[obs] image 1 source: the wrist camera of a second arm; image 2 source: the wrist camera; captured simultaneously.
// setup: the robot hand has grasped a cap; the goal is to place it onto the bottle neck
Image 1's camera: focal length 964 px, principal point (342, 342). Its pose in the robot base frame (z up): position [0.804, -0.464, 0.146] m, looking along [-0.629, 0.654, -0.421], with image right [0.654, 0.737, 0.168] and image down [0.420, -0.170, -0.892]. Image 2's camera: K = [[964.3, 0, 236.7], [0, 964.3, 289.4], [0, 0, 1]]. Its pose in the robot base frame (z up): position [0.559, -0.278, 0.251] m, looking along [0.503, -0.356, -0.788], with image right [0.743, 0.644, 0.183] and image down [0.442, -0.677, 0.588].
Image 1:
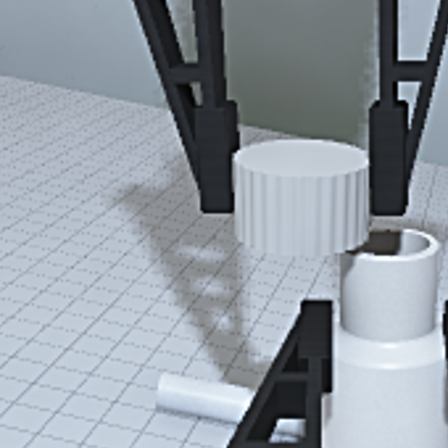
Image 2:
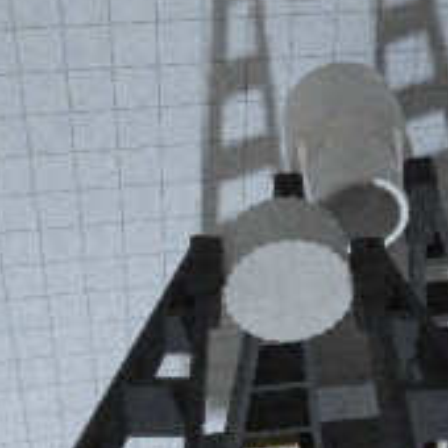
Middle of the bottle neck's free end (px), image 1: (389, 242)
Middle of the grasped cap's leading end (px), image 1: (302, 232)
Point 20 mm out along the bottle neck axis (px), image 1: (391, 145)
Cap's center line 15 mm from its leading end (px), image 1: (302, 159)
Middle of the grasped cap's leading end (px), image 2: (283, 248)
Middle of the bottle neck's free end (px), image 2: (362, 216)
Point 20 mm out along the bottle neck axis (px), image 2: (374, 271)
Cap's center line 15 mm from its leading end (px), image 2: (289, 292)
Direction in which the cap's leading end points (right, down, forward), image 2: [-0.05, -0.63, 0.78]
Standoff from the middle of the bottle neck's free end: 3.4 mm
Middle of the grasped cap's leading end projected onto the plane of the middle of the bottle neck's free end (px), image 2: (282, 239)
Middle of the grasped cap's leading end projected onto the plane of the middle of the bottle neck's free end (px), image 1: (302, 248)
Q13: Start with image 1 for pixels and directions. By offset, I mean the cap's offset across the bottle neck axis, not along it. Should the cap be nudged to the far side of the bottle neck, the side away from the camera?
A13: Yes
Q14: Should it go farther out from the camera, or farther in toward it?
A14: Farther out from the camera, 3.7 mm.
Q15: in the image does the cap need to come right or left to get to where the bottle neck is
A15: right
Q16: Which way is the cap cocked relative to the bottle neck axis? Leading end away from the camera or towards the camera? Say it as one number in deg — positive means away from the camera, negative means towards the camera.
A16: 2
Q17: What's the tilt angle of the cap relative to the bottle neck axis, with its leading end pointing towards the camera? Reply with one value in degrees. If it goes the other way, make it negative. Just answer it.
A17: -2
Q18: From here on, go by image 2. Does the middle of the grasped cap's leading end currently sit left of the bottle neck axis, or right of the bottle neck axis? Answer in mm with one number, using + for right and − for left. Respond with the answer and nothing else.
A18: -17.9
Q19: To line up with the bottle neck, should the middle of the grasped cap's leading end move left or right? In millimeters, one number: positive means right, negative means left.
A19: 17.9
